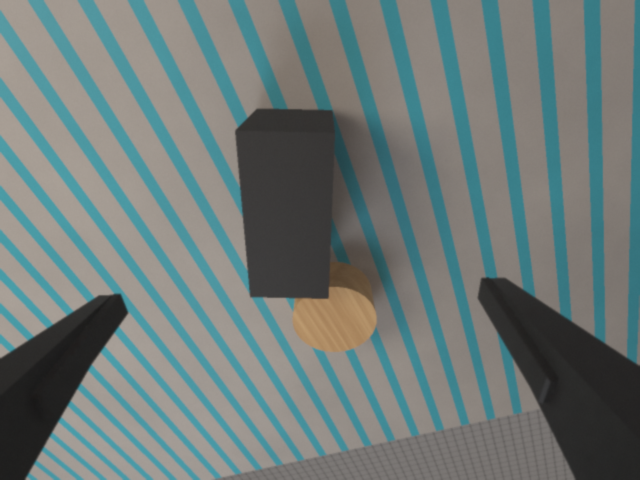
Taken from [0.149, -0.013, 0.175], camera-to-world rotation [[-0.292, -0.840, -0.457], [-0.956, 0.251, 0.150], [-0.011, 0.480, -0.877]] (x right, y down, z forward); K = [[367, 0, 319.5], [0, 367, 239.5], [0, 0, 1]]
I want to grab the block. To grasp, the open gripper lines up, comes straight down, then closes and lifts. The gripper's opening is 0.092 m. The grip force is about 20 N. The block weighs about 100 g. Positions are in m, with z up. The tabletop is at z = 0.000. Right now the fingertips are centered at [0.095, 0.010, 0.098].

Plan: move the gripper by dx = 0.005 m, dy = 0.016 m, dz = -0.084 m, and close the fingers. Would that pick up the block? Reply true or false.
true
